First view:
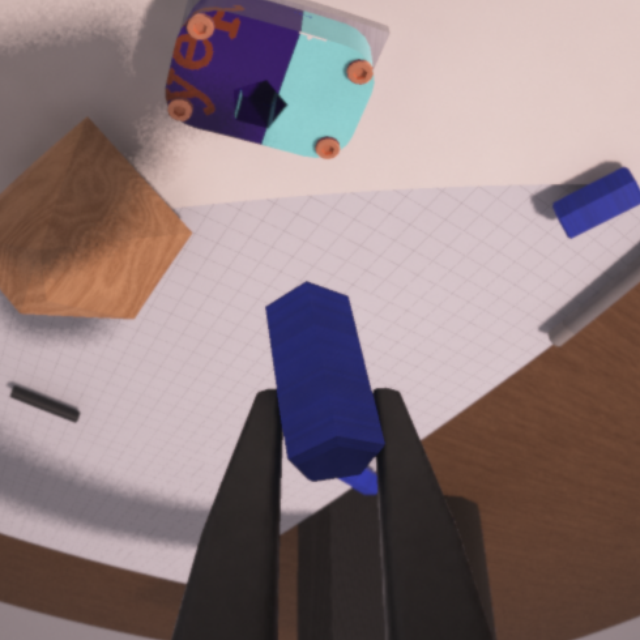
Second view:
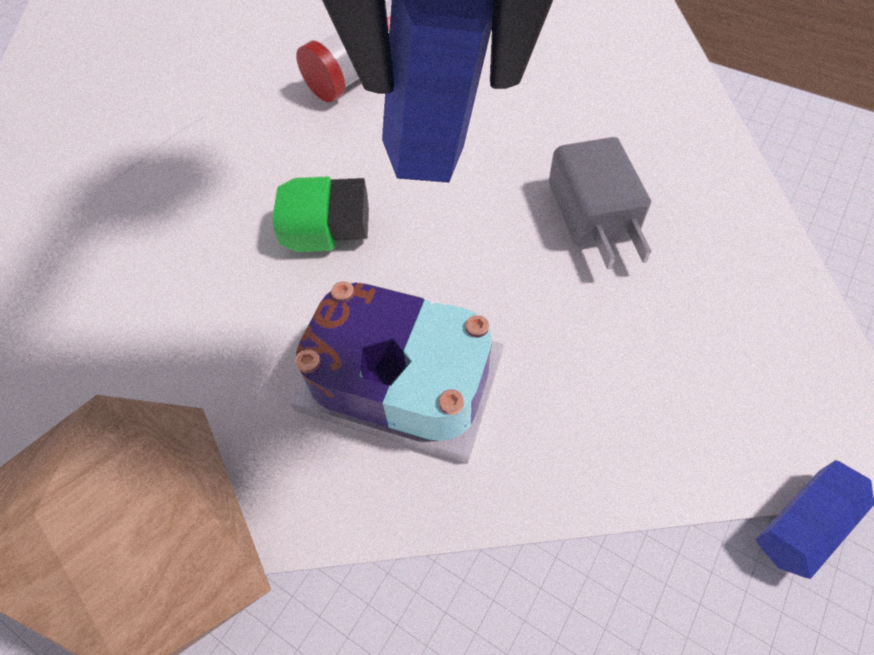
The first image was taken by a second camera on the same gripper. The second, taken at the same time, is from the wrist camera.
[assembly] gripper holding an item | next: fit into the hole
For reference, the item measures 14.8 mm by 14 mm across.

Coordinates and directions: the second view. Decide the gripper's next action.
Tilt the item's back end 9 deg left and 6 deg away from the camera, pivoting on its tip. Turn it 19 deg clockwise, as seen from its back end. Move the item 15.0 mm left and 2.3 mm away from the camera. Then slide it straight in.
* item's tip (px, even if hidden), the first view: (306, 305)
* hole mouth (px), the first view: (258, 105)
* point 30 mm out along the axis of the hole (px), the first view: (246, 165)
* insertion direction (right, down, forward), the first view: [-0.03, -0.77, 0.64]
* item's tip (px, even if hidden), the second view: (422, 157)
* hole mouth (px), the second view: (383, 361)
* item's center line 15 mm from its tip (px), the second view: (433, 89)
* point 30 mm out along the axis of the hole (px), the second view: (369, 301)
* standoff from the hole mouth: 75.0 mm
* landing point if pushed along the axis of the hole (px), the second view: (436, 360)
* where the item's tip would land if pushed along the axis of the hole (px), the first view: (314, 105)

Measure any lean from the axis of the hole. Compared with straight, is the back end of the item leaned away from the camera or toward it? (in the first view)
Away from the camera
